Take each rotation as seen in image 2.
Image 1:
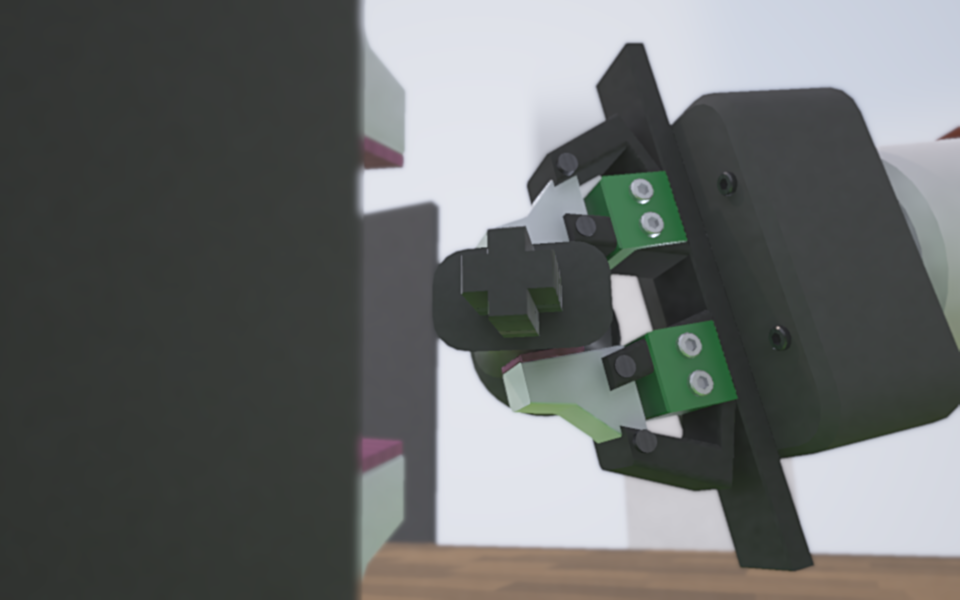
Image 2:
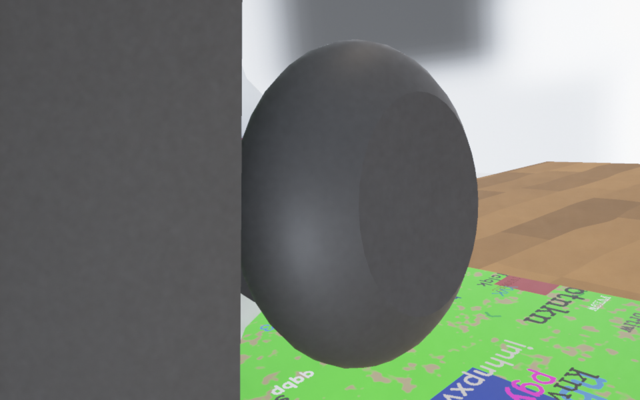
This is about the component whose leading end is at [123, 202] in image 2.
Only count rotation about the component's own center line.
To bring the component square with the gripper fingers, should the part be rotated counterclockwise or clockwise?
clockwise
